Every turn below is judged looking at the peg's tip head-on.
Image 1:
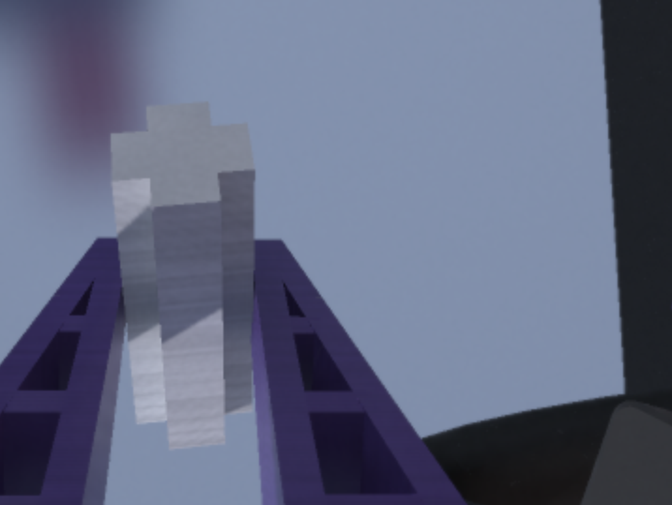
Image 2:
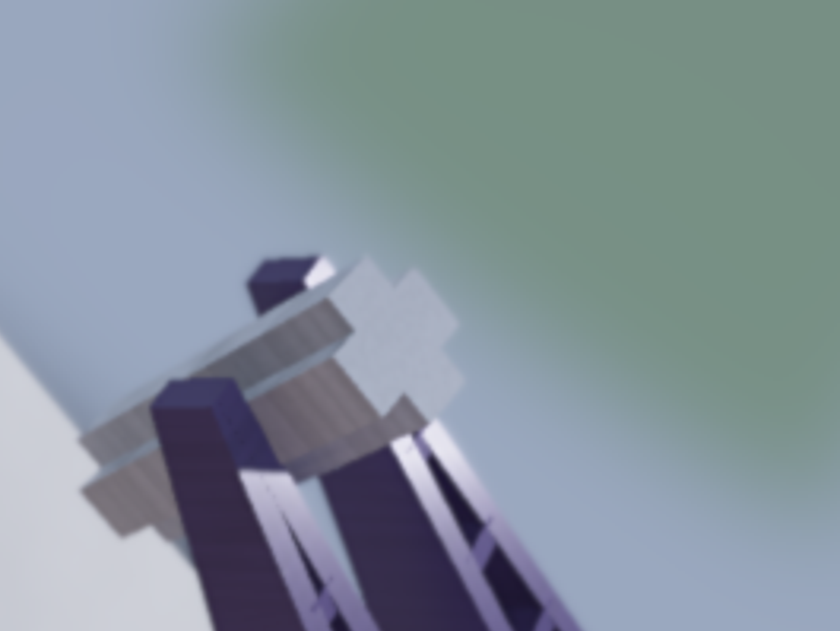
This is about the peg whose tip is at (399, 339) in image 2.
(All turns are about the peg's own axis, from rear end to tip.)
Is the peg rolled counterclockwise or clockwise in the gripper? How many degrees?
5° clockwise
